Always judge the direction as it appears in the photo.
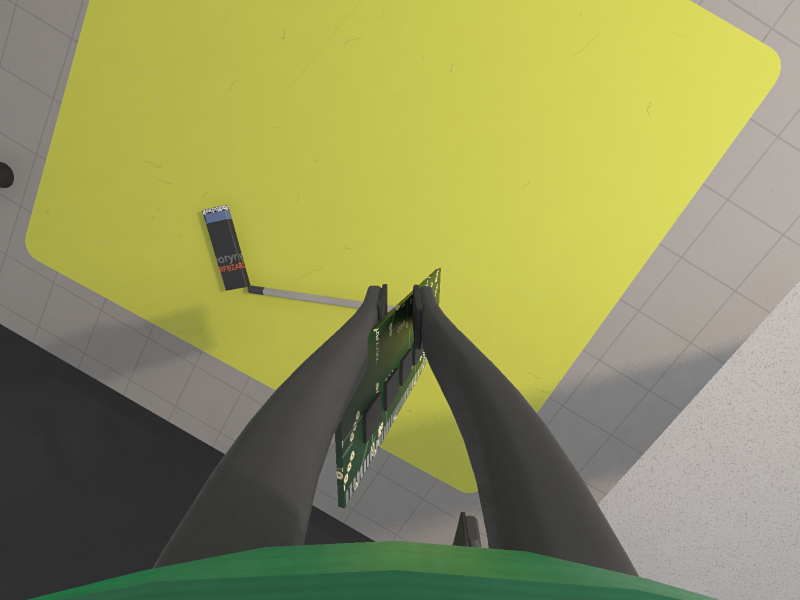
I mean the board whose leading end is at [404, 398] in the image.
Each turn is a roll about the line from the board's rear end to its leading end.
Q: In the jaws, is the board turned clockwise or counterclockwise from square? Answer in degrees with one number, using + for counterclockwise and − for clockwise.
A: -18
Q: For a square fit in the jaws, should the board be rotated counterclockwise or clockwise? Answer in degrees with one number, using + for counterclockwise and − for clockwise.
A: 18
